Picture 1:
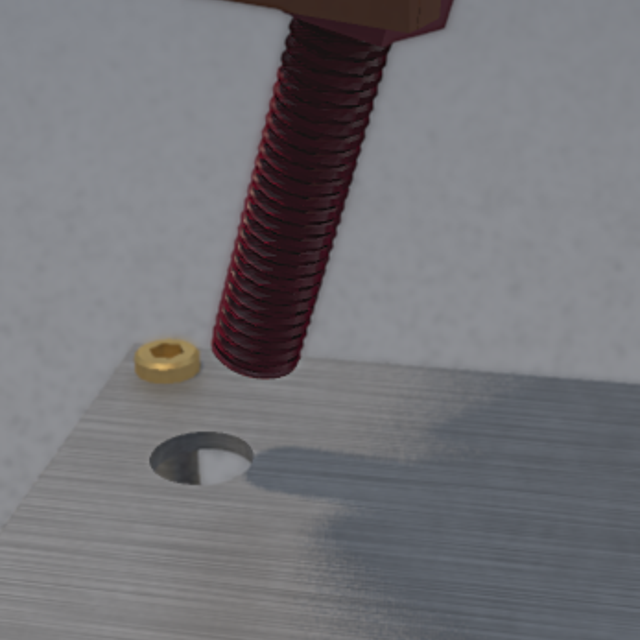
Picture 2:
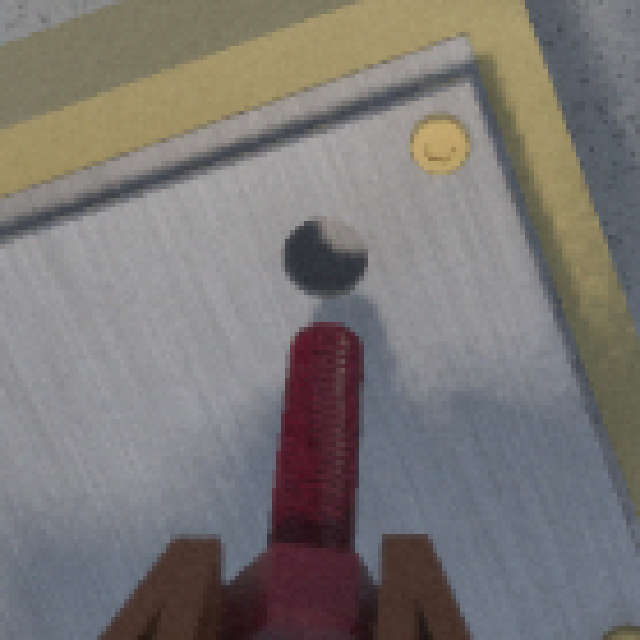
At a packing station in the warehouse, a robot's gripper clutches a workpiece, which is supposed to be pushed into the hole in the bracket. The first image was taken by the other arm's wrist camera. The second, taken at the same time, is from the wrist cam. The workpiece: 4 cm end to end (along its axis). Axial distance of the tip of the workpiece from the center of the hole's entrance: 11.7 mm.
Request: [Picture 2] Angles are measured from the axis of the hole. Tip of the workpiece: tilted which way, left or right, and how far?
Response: 3° to the left

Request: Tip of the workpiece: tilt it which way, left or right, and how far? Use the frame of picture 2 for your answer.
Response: 3° to the right

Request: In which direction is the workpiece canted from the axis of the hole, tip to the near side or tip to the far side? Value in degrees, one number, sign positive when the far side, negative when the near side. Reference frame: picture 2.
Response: -18

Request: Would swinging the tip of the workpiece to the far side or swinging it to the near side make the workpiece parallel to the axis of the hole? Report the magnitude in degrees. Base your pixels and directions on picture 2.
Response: 18 degrees to the far side

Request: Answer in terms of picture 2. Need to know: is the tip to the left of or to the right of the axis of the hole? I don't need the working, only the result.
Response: Right

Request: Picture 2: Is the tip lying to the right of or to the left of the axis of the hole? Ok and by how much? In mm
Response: 2 mm right

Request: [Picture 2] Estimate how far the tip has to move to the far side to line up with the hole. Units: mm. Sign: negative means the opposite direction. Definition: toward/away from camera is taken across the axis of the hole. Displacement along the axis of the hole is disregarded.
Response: -6
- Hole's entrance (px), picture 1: (201, 457)
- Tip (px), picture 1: (254, 352)
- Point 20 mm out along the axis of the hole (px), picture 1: (187, 252)
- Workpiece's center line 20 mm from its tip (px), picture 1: (309, 149)
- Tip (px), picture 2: (327, 349)
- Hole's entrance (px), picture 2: (325, 258)
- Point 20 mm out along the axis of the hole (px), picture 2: (312, 326)
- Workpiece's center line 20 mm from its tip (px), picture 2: (315, 490)
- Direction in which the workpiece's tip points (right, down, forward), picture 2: [0.01, -0.58, 0.82]
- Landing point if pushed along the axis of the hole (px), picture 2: (333, 308)
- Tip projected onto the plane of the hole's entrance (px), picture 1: (259, 470)

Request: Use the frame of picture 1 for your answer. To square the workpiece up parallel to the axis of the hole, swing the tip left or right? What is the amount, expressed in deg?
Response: 14 degrees right

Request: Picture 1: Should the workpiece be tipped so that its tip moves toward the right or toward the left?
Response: Its tip should move toward the right.

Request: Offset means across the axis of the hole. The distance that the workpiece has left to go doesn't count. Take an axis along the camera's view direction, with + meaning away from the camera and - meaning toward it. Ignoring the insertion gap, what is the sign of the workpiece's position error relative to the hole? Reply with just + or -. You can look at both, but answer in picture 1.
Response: -

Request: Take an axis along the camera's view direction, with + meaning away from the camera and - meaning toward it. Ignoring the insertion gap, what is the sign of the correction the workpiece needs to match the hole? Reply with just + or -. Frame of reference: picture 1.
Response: +
